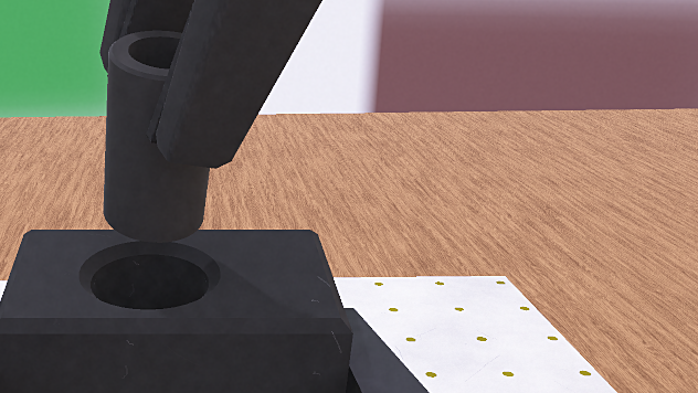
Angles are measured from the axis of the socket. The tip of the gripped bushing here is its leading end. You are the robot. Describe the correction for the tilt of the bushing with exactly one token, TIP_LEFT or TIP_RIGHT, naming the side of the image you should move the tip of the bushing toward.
TIP_RIGHT
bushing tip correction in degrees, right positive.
4
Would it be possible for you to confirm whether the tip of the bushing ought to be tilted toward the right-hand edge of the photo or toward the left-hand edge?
It ought to be tilted toward the right-hand edge.
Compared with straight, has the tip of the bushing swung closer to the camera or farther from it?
farther
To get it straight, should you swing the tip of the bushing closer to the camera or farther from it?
closer
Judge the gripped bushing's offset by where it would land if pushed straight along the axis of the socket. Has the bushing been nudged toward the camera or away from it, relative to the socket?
Away from it
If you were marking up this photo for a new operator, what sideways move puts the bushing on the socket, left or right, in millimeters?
Left, 1 mm
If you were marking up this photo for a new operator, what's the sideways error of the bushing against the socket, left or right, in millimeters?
Right, 1 mm
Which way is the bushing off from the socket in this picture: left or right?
right
